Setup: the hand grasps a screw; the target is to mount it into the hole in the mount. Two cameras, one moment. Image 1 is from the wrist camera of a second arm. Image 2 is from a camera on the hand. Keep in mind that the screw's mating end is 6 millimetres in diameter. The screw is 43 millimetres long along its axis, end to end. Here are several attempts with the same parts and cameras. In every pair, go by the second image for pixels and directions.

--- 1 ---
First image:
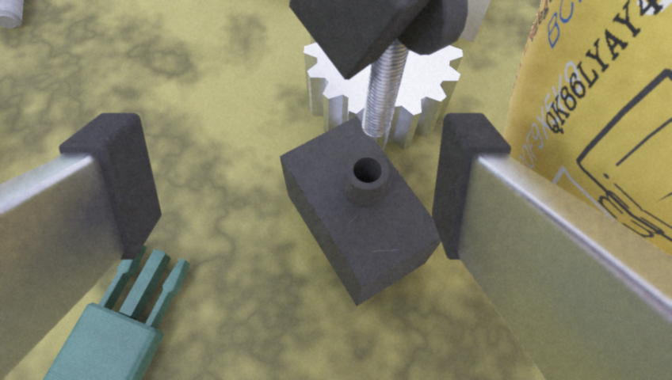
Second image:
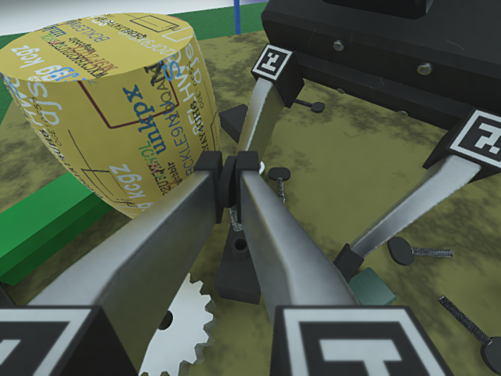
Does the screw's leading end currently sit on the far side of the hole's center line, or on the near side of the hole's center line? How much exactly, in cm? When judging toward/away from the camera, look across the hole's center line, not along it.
far side, 0.02 cm
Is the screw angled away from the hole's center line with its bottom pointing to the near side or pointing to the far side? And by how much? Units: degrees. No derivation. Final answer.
0°
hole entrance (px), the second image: [240, 244]
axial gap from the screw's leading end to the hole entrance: 2.08 cm

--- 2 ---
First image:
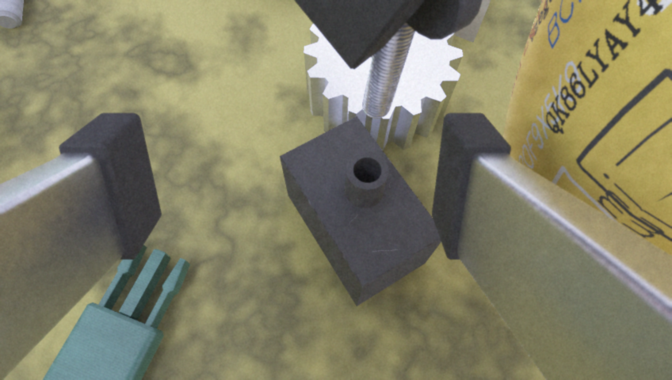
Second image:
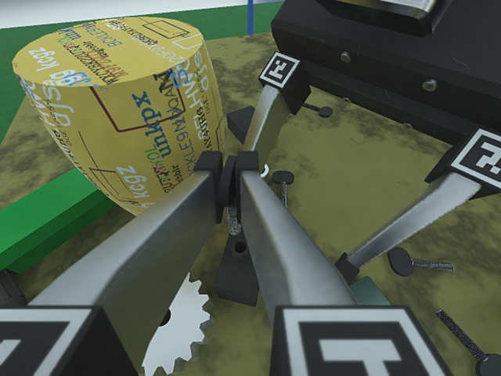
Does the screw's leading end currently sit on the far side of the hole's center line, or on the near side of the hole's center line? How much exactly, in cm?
near side, 0.14 cm
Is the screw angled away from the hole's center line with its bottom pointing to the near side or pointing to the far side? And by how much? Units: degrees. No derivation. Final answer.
near side, 4°
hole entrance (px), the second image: [240, 247]
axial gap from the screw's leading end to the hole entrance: 2.42 cm

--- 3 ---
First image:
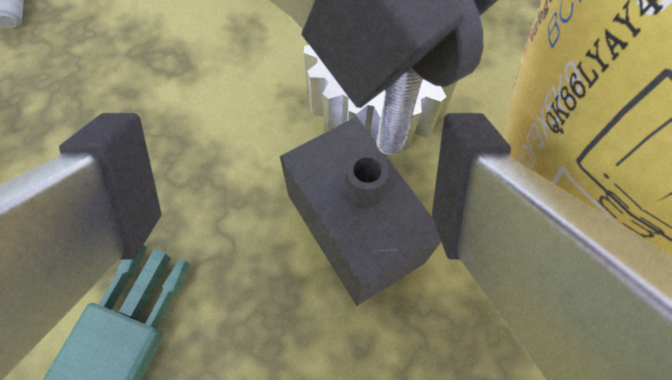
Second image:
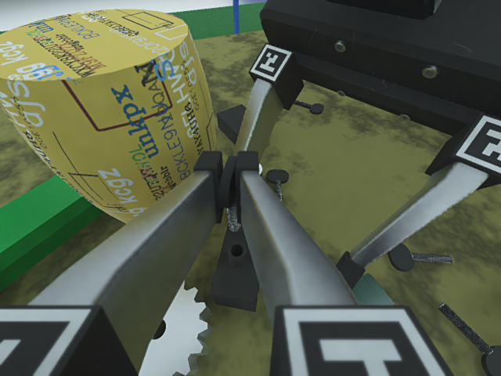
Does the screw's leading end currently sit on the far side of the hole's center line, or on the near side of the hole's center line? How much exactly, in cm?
far side, 0.46 cm
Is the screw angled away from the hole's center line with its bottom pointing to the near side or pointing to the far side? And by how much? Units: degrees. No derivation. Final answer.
0°
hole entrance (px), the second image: [236, 250]
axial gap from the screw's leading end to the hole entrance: 1.90 cm
